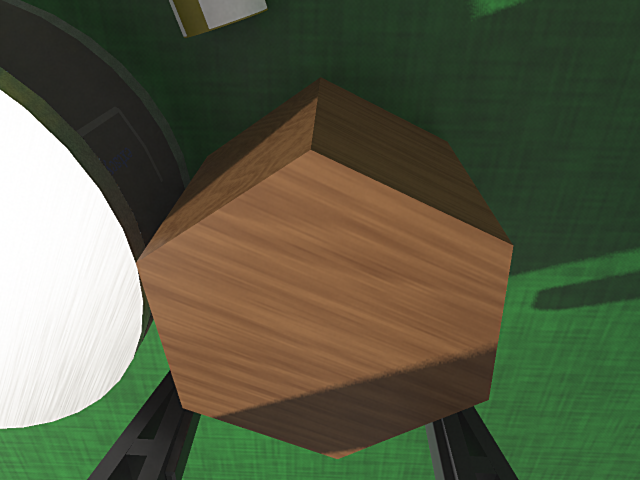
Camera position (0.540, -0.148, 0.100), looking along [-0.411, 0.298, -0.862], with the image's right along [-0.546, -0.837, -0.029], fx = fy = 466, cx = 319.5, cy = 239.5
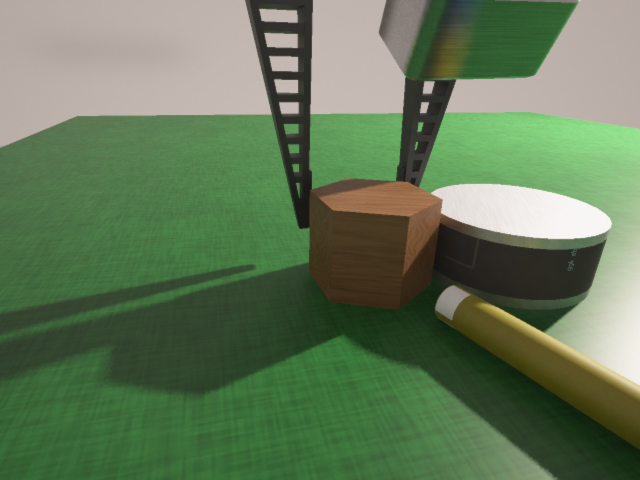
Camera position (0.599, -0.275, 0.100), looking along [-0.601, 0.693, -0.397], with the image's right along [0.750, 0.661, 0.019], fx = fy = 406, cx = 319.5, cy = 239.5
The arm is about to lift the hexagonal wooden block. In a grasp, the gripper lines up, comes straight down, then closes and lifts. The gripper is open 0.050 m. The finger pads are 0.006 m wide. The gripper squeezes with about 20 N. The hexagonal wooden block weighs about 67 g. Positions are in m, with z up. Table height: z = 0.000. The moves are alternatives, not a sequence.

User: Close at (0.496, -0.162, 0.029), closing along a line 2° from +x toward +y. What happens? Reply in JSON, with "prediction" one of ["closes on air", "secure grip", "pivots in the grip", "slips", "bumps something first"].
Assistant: {"prediction": "closes on air"}

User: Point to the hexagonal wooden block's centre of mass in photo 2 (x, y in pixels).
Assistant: (371, 238)

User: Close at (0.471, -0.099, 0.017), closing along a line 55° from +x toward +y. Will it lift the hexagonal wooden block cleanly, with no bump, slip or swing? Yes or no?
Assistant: No
